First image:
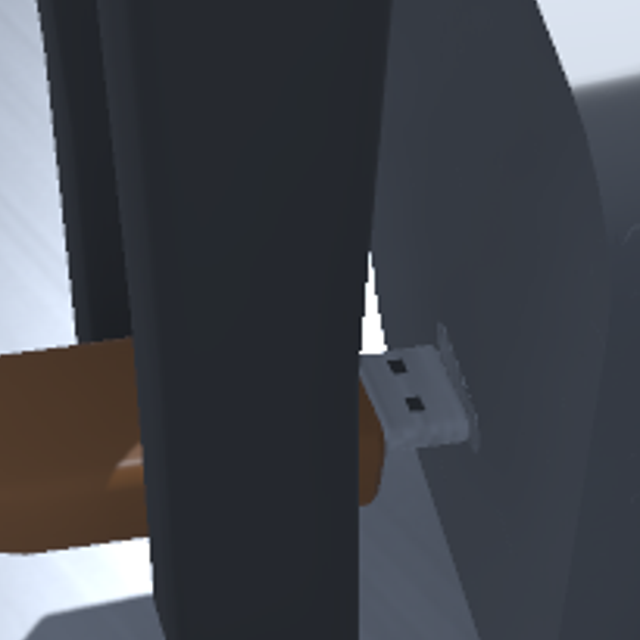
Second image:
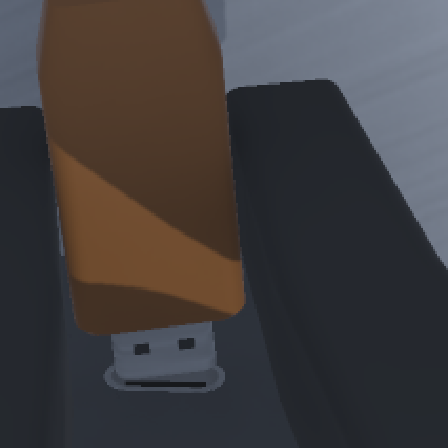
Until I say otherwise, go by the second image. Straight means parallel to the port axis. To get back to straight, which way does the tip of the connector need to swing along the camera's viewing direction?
Toward the camera
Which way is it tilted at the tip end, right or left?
right
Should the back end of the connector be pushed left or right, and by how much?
Right, 2°
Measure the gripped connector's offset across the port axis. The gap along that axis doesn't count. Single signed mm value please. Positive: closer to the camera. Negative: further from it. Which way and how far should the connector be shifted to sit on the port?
0.6
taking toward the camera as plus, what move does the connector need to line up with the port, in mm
+0.6 mm
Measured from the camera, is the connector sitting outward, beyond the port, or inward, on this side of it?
Outward
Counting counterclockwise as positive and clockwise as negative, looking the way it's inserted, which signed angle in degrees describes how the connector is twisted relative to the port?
11°
